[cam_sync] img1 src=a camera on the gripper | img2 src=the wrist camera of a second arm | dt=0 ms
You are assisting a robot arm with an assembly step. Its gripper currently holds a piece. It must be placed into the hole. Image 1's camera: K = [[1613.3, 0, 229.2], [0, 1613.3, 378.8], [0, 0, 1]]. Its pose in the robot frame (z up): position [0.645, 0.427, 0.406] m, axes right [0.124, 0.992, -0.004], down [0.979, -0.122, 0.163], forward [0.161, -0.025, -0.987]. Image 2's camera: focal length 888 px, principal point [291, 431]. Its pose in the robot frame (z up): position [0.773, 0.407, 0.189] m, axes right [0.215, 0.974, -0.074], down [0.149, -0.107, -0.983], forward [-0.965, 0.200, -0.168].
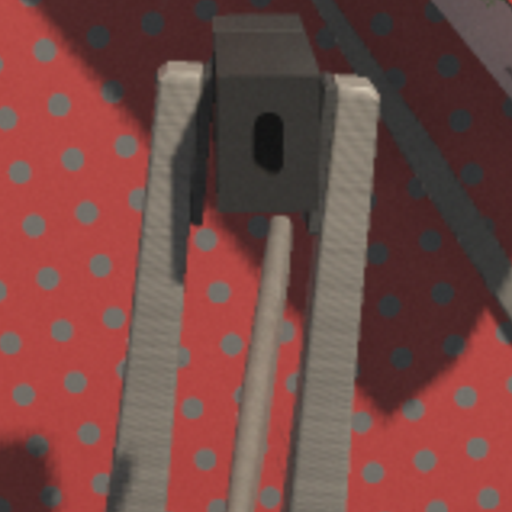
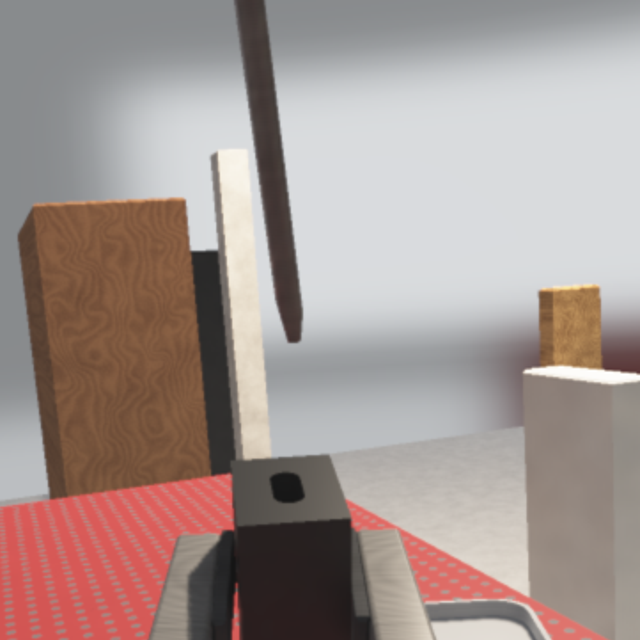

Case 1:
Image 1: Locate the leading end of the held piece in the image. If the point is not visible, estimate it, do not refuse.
[281, 233]
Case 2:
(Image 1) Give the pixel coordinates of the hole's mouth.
[268, 145]
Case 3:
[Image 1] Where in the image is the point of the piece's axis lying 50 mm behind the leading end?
[256, 399]
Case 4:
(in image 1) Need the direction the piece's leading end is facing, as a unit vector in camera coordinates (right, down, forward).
[0.08, -0.45, 0.89]
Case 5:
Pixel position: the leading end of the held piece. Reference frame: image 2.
[292, 335]
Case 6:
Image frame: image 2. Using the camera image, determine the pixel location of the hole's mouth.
[286, 487]
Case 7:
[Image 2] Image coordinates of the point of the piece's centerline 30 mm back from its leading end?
[260, 86]
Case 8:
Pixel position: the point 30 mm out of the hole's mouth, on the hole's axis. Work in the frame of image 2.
[281, 281]
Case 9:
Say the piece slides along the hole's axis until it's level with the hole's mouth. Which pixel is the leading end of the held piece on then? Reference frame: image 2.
[296, 506]
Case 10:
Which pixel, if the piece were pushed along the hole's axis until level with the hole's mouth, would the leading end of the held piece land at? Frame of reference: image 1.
[272, 184]
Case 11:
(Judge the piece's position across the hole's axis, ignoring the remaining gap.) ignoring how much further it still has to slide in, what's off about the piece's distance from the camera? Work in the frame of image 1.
it's too far
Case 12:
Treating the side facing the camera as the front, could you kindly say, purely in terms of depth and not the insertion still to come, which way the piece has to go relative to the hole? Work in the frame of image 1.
Toward the front
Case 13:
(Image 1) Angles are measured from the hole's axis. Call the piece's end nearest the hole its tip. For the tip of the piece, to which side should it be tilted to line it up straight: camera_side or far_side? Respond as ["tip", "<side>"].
["tip", "far_side"]
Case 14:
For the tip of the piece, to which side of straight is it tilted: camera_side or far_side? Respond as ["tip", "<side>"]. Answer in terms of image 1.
["tip", "camera_side"]
